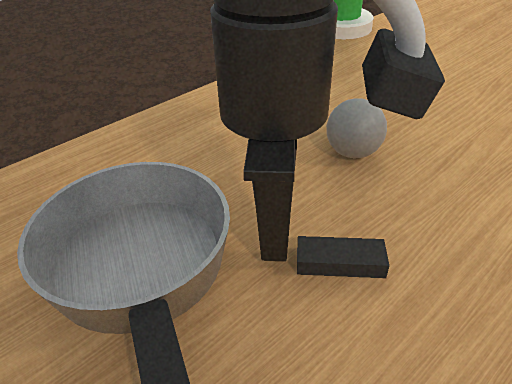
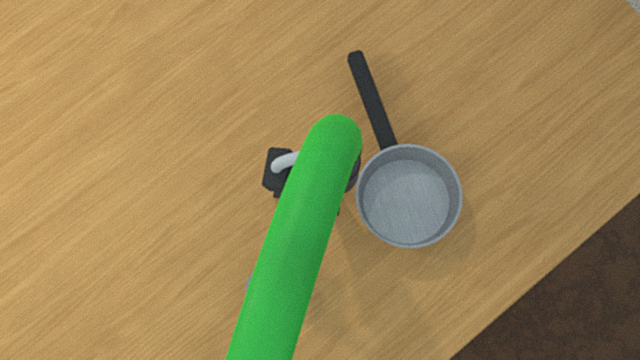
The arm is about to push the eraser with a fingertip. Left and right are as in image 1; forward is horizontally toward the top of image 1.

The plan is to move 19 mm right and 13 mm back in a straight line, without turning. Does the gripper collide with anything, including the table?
Yes.
